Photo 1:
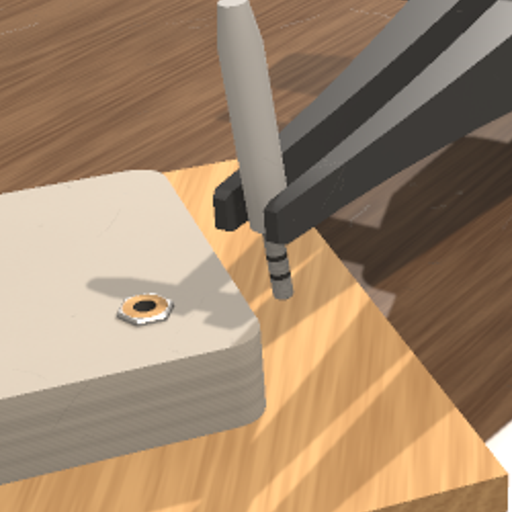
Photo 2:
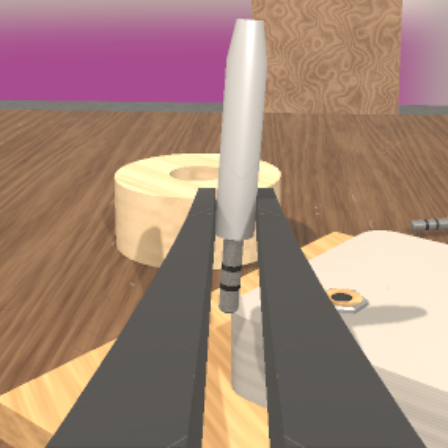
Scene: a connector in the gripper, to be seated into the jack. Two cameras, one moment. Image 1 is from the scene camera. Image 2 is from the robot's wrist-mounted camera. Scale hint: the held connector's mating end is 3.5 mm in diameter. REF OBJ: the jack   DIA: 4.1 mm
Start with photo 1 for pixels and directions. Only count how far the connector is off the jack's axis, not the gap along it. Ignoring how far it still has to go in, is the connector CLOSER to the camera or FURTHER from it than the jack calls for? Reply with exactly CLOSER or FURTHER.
CLOSER
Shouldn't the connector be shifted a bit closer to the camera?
No
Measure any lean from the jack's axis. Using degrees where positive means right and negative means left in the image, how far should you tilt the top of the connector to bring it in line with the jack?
5.3°
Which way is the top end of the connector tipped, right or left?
It's tipped left.
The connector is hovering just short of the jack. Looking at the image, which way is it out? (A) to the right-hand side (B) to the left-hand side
A
